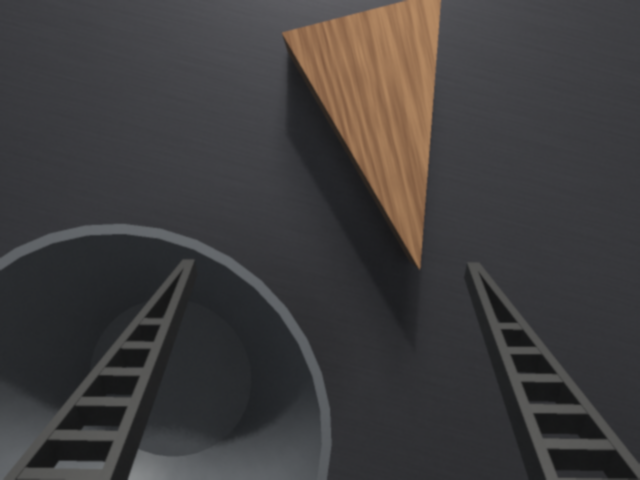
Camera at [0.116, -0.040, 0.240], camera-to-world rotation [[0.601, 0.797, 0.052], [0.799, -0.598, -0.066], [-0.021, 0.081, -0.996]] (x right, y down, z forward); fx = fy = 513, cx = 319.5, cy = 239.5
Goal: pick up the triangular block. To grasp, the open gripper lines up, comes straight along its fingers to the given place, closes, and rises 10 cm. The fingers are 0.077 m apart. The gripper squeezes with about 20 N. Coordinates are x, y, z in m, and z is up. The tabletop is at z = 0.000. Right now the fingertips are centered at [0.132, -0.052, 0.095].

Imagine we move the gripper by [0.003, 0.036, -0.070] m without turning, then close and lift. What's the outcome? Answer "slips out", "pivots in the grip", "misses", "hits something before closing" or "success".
success
